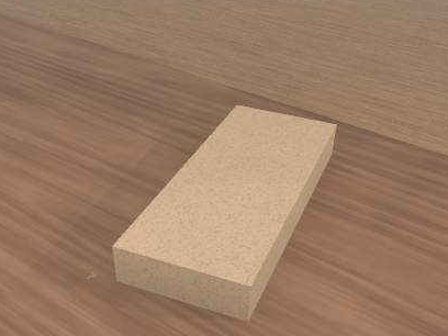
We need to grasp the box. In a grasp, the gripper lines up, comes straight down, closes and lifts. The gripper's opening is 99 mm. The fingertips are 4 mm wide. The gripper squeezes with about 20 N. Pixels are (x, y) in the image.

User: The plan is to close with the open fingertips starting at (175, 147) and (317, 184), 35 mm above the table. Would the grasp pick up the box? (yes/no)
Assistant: no
